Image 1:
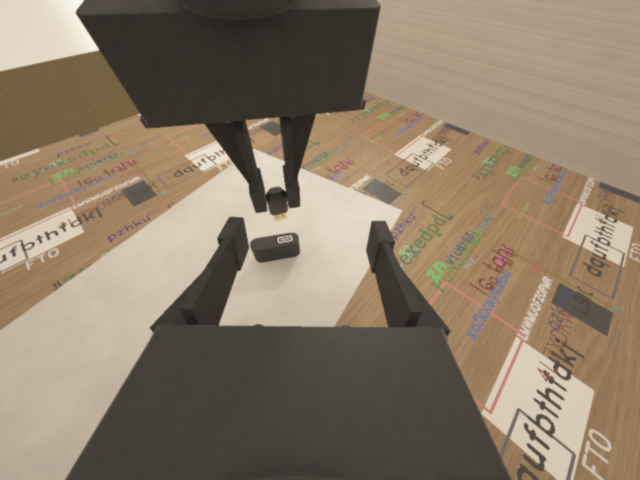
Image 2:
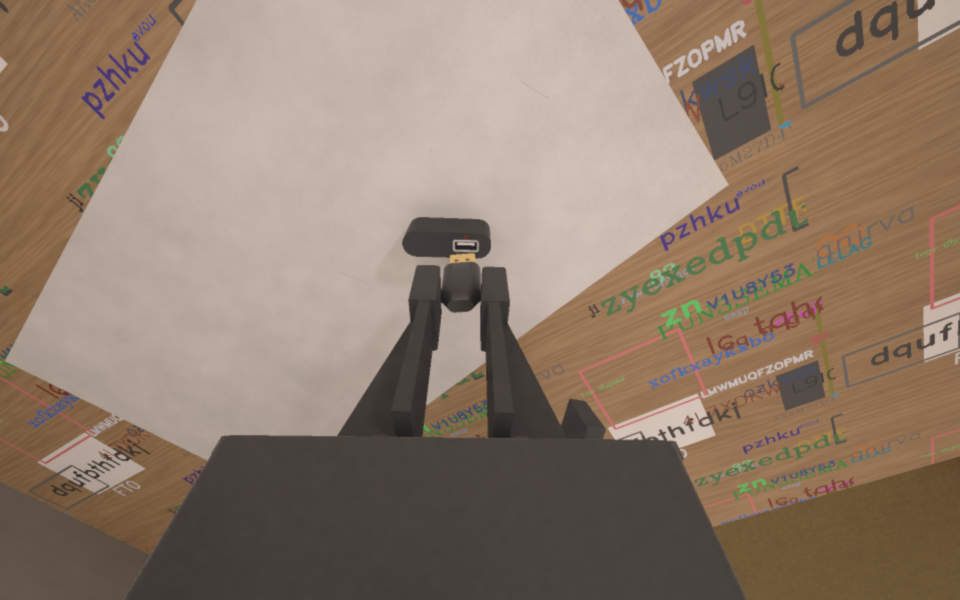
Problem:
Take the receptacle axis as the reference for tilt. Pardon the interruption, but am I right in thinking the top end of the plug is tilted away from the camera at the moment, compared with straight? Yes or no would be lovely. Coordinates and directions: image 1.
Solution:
No
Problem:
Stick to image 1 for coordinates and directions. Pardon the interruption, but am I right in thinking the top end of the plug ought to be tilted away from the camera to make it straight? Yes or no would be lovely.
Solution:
Yes
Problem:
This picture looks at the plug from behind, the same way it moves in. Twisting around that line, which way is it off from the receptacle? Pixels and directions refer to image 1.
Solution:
Counterclockwise.
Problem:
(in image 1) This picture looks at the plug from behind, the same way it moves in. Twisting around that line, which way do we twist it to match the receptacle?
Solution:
Clockwise.
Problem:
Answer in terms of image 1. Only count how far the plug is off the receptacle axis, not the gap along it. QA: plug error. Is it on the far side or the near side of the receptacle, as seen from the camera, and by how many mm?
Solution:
Far side, 5 mm
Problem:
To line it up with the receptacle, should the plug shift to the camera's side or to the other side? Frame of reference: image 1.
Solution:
the camera's side
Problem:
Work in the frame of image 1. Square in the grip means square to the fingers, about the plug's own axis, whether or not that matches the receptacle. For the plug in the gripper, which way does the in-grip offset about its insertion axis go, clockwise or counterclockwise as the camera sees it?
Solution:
counterclockwise
